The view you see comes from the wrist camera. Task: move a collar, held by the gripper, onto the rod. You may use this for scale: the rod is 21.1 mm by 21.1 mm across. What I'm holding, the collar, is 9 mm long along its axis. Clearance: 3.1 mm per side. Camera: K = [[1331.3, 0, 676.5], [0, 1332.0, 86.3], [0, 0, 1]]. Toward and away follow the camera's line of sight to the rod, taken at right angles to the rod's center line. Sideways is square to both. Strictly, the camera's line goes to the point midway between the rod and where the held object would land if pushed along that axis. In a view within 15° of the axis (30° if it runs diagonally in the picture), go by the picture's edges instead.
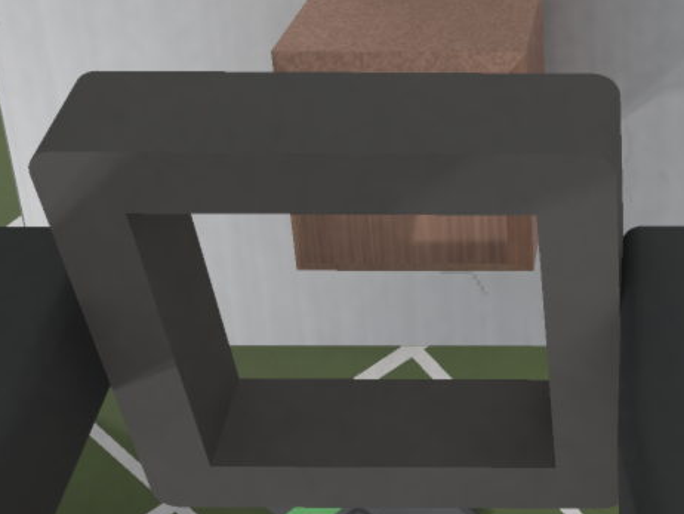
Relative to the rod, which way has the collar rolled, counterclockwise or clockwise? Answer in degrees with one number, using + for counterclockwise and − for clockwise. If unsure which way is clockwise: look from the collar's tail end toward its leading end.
0

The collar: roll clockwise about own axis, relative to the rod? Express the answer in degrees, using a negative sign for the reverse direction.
0

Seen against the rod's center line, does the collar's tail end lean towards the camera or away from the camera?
away

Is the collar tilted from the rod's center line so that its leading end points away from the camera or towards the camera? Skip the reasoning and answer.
towards

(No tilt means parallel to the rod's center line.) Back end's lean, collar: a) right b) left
a

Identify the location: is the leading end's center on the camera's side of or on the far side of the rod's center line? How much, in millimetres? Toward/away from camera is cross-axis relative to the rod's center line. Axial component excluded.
2 mm to the far side

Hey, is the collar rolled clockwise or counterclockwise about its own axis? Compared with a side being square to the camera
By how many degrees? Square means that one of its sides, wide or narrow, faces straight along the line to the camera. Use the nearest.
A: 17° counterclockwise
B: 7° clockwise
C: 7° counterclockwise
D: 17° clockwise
A

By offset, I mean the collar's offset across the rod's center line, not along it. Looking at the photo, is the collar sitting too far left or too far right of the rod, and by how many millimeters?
Too far right, 1 mm

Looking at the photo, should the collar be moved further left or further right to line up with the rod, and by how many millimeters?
Further left, 1 mm
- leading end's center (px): [380, 264]
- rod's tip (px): [403, 175]
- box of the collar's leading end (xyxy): [70, 67, 627, 420]
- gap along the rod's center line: 11 mm
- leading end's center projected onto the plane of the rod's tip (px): [405, 197]
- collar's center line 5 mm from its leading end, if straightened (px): [368, 299]
